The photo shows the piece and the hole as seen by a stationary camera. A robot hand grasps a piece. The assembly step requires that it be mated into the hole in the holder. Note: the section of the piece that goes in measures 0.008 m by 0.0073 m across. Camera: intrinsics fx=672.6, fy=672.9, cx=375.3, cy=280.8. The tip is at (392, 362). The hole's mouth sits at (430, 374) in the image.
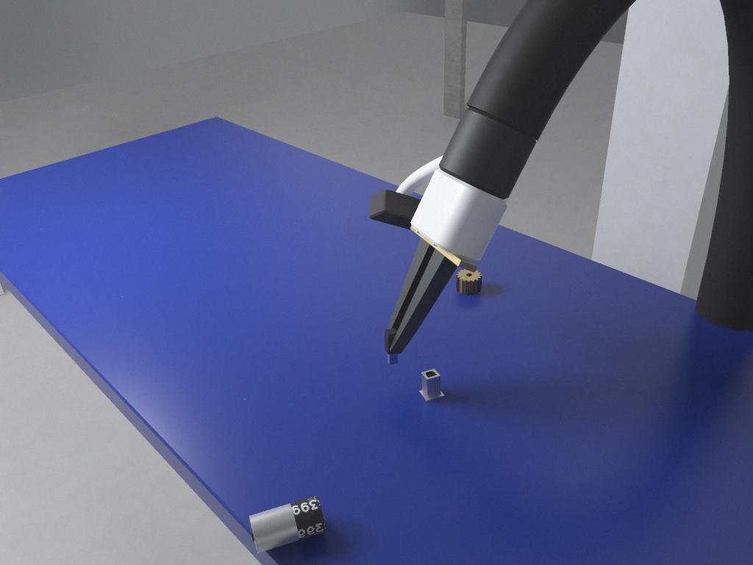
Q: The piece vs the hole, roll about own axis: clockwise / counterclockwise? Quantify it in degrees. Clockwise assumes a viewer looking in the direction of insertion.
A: Can't tell exactly from this view: somewhere between 13 deg clockwise and 34 deg counterclockwise. A closer look or another angle would help.

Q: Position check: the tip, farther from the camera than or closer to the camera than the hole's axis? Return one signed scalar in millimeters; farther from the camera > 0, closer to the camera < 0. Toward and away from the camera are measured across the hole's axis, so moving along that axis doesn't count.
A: 12.4

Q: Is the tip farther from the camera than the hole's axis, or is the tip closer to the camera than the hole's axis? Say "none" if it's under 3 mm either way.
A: Farther

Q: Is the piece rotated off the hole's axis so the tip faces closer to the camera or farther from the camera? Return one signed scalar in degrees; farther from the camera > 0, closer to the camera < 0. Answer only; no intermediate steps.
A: -1
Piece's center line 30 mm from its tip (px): (391, 333)
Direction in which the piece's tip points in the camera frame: [0.03, 0.90, 0.43]
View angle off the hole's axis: 56 deg
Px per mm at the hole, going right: 1.1
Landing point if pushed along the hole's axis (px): (392, 368)
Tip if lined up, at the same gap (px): (430, 367)
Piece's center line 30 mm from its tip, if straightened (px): (390, 333)
